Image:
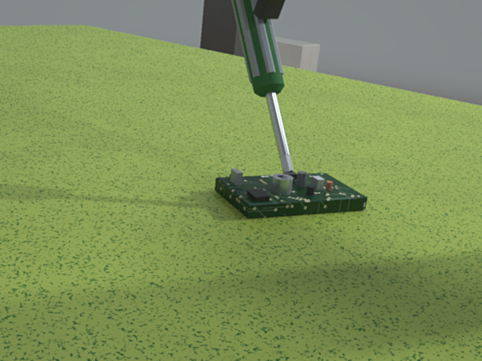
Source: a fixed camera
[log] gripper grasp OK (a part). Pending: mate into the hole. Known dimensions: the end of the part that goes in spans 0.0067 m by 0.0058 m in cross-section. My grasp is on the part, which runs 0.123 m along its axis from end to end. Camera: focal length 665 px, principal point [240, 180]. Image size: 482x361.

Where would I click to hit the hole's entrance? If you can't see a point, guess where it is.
[282, 176]
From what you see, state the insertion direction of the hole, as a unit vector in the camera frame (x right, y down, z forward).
[-0.11, 0.95, 0.31]
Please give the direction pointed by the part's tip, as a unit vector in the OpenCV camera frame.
[0.21, 0.97, -0.15]
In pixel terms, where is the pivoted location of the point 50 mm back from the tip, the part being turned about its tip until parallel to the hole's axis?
[299, 89]
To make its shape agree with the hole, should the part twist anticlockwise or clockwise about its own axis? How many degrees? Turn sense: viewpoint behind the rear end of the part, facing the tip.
Can't tell exactly from this view: probably between 19 degrees clockwise and 22 degrees anticlockwise. I'd look again from closer, or from another side.
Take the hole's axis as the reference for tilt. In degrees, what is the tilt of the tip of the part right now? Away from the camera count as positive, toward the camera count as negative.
-26°
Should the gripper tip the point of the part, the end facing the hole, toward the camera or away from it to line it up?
Away from it
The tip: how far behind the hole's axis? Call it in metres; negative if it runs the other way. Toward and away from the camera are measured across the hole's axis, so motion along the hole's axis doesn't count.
0.0026
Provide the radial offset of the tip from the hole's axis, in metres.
0.0039 m
